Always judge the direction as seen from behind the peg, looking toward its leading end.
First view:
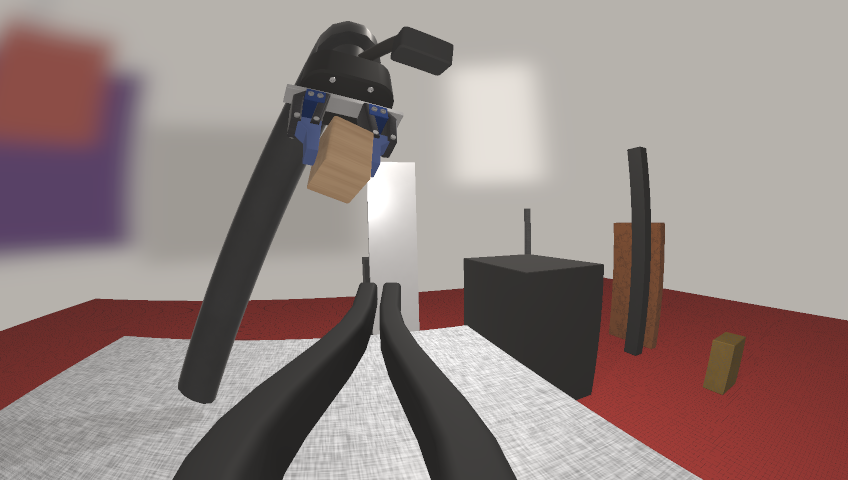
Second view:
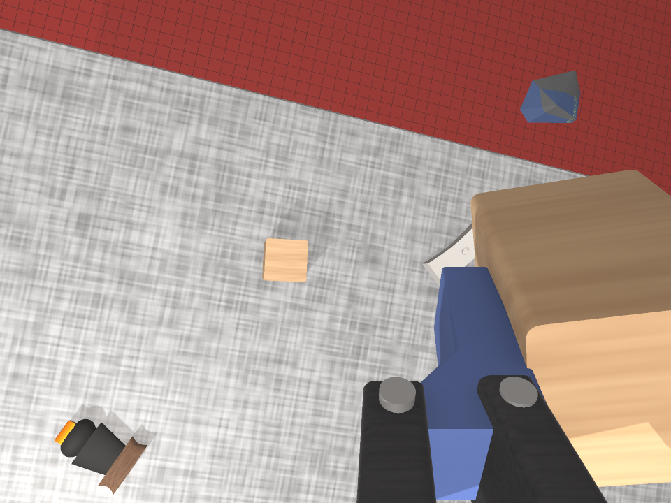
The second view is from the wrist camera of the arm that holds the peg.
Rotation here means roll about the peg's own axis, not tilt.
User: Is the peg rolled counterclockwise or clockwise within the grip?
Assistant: counterclockwise
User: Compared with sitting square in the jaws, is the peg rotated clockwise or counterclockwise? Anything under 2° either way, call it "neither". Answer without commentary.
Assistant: counterclockwise
